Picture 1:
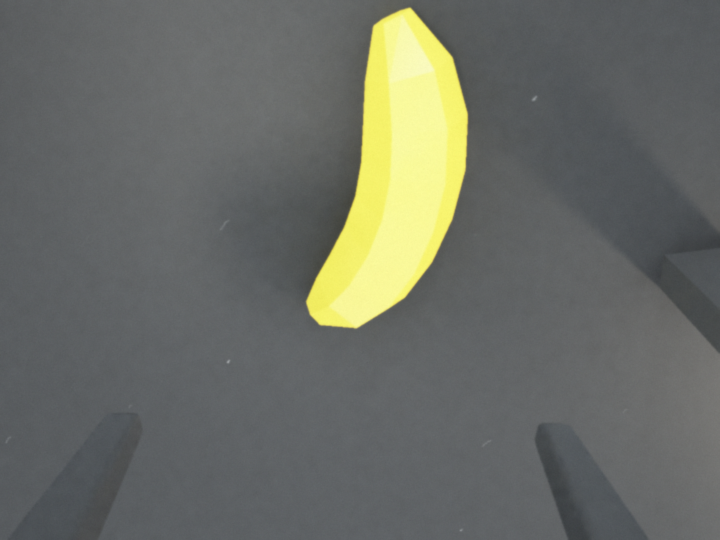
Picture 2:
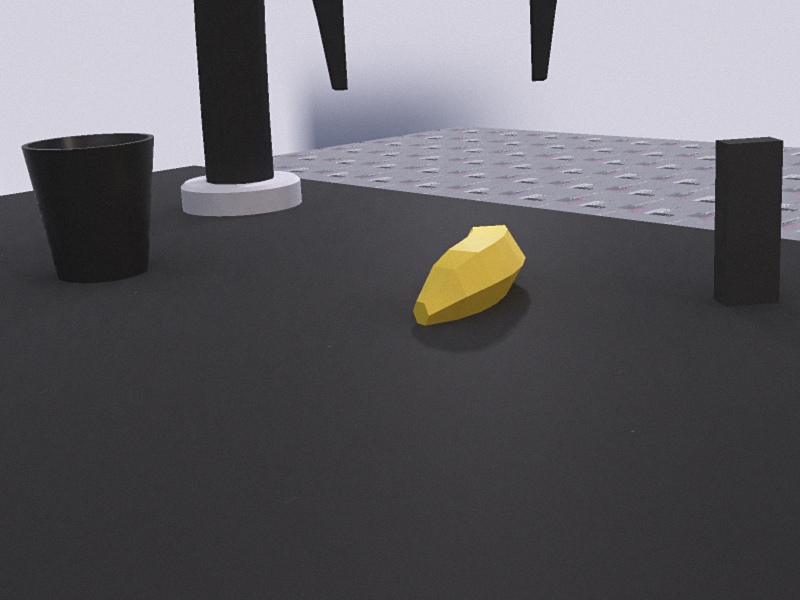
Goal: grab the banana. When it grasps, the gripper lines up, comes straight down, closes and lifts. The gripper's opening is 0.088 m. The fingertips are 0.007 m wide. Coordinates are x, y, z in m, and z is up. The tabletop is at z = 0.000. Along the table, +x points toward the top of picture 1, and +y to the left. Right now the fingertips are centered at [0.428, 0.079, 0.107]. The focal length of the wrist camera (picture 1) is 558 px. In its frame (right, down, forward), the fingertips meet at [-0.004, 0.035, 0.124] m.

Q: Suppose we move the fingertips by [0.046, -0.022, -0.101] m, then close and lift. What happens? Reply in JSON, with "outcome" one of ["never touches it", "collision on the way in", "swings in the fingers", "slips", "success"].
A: {"outcome": "success"}

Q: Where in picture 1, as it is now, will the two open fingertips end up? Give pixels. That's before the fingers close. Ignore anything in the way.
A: [278, 104] and [537, 113]

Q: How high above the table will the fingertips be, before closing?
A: 0.006 m

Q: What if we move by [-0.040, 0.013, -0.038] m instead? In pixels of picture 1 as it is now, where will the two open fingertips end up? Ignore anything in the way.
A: [166, 428] and [444, 435]

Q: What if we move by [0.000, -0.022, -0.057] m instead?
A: [274, 287] and [555, 296]
